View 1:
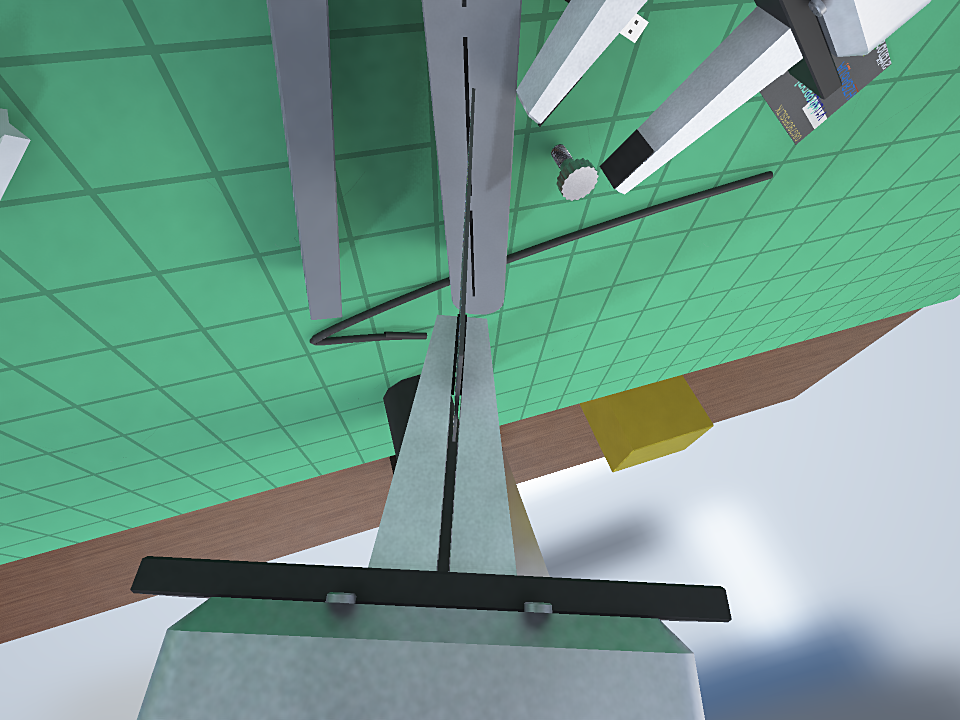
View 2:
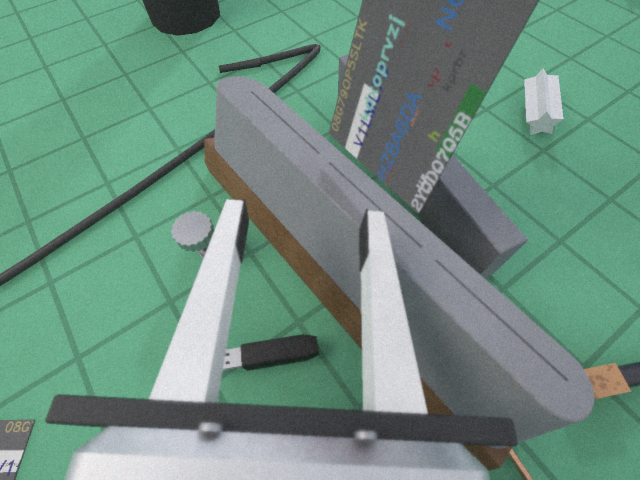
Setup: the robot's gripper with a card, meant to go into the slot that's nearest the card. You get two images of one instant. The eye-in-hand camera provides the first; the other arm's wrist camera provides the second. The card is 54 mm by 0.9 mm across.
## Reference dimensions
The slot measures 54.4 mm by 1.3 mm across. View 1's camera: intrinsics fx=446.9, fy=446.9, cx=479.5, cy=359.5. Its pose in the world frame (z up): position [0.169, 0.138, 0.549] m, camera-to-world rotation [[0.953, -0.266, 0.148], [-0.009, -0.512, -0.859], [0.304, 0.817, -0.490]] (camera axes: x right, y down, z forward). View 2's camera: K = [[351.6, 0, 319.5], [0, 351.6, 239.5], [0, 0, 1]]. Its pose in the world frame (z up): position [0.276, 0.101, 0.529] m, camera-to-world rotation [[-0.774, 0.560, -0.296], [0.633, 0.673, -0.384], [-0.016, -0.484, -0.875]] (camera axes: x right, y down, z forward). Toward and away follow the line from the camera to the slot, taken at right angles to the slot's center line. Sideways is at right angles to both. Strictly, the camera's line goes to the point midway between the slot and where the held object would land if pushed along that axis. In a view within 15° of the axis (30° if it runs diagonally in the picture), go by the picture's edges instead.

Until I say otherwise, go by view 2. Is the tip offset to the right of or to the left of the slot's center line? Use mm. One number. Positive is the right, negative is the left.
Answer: -6.3

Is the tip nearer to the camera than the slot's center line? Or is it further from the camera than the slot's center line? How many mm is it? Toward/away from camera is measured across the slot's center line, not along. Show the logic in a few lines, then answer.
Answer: View 2: tip at [369, 170], slot at [372, 201]
View 1: tip at [468, 168], slot at [468, 128]
Let g be the gap along the axis, d the offset away from view 2's camera, and s the offset to the right in view 2
s ≈ -6.3 mm
In view 2 it looks 10.8 mm out along the axis: 0.8 g + 0.6 d + 0.02 s = 10.8
In view 1 it looks 1.3 mm across the axis (right is positive): -0.82 d - 0.57 s = 1.3
Solving: g = 11.6 mm, d = 2.8 mm
Answer: 2.8 mm further

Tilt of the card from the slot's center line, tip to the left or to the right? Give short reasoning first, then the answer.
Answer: Tip at [369, 170]
50 mm back along its center line: [422, 30]
If it were straight, that would be at [430, 33]
The difference has a component of 8.8 px to the left
At about 3.44 px/mm, that's 8.8 / 3.44 = 2.6 mm
Its tail end leans asin(2.6 / 50) = 3° that way, so its tip points to the right
Answer: Right

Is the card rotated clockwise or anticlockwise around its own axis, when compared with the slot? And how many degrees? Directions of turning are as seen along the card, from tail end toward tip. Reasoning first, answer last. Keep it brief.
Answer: Across its tip, its midline runs from [331, 135] to [415, 211]
Matched to the slot, that would run from [327, 136] to [419, 209]
So it's rolled about 5° clockwise
Answer: 5° clockwise
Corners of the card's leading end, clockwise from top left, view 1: [471, 92], [475, 92], [466, 224], [463, 224]
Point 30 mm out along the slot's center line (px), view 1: [462, 187]
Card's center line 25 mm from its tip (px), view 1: [465, 223]
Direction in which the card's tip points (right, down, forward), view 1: [0.02, -0.88, 0.47]
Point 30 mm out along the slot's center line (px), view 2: [403, 139]
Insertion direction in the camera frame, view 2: [-0.25, 0.65, 0.72]
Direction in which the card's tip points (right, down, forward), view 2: [-0.21, 0.67, 0.71]
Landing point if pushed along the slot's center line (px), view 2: [360, 192]
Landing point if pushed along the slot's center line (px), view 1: [470, 147]
